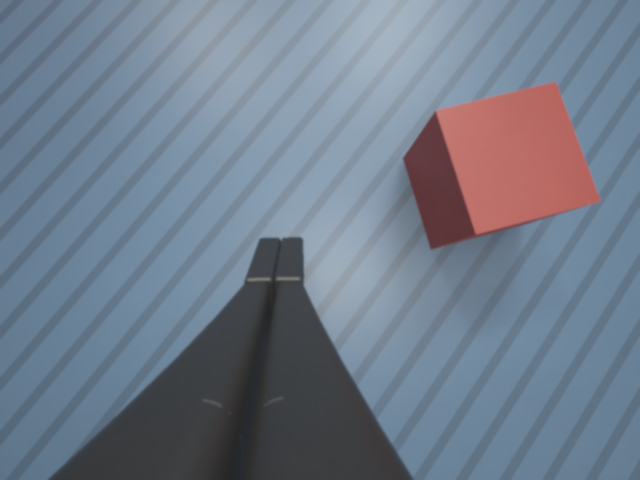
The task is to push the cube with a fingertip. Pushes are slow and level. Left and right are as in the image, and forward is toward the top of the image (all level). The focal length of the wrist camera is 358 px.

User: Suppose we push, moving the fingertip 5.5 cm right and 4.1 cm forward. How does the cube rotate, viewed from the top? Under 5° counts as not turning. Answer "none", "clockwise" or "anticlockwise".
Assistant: clockwise
